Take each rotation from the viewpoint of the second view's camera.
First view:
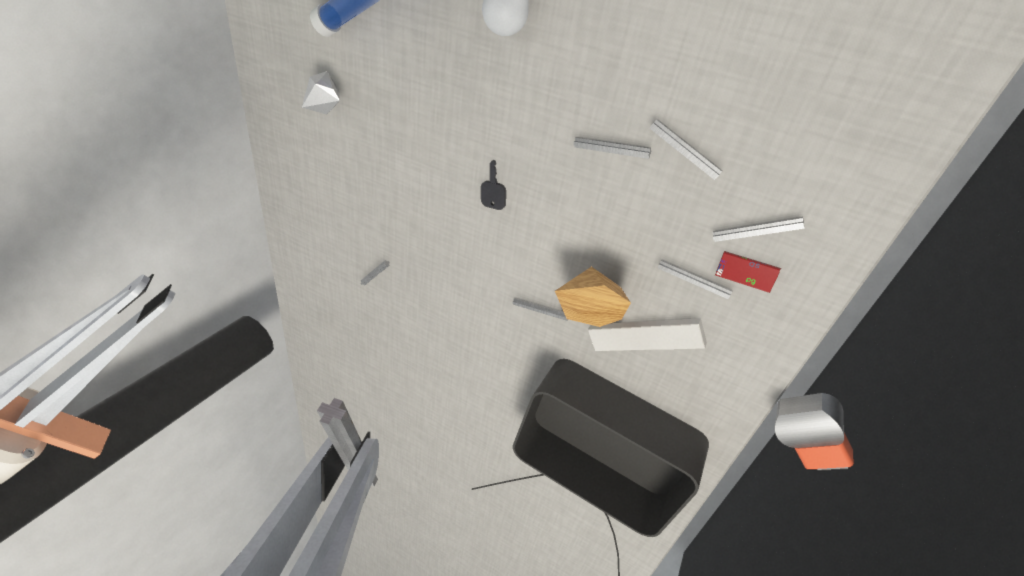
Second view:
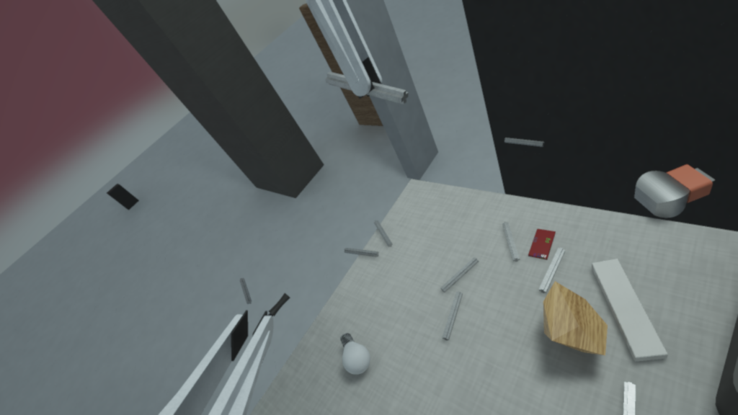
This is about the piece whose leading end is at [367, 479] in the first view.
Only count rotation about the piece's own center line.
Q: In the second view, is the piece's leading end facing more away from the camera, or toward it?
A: Toward
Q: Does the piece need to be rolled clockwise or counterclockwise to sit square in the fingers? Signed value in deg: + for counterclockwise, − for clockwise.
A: -17
